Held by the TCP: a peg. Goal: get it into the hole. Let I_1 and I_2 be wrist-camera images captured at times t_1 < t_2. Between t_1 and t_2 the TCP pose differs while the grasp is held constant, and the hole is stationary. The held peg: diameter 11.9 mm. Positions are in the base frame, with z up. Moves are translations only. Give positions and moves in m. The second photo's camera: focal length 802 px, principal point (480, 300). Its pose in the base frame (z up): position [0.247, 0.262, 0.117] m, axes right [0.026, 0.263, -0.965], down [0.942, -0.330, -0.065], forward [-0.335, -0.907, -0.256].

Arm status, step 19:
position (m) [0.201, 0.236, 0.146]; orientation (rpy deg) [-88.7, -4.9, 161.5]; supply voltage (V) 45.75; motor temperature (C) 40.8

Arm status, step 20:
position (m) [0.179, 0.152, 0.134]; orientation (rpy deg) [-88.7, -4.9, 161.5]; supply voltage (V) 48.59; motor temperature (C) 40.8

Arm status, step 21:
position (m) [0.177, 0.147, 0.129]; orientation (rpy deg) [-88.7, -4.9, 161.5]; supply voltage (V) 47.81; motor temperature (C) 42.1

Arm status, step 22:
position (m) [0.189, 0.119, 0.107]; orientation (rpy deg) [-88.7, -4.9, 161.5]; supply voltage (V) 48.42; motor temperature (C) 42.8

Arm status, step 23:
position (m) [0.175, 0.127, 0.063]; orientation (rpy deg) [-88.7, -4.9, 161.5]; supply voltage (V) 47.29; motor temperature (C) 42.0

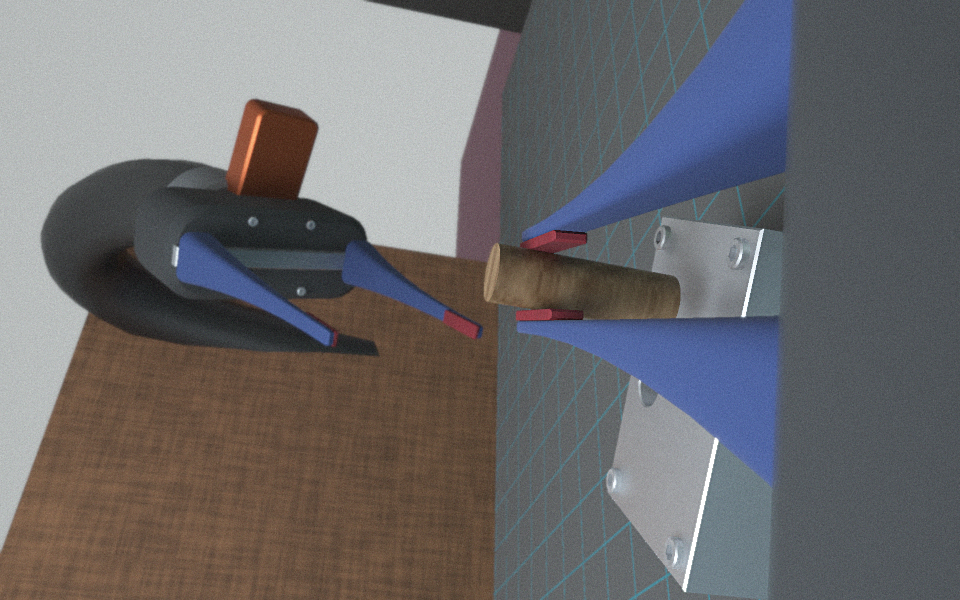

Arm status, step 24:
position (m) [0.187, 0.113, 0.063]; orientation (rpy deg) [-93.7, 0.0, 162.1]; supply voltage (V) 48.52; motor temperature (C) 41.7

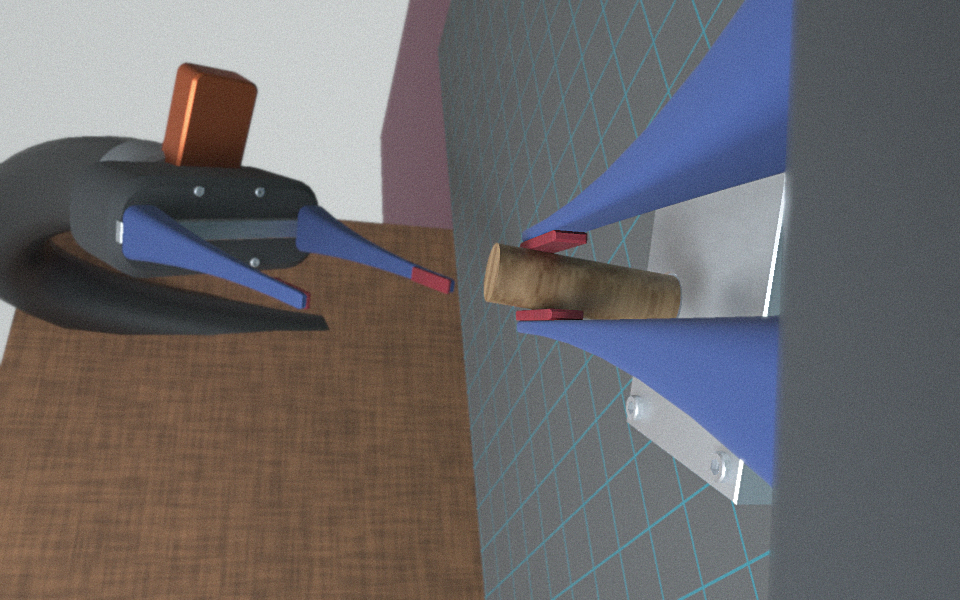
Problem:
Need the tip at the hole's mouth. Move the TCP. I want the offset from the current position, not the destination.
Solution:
[-0.007, -0.015, -0.009]
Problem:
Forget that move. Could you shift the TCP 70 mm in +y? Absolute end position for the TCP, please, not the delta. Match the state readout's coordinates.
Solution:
[0.187, 0.183, 0.063]
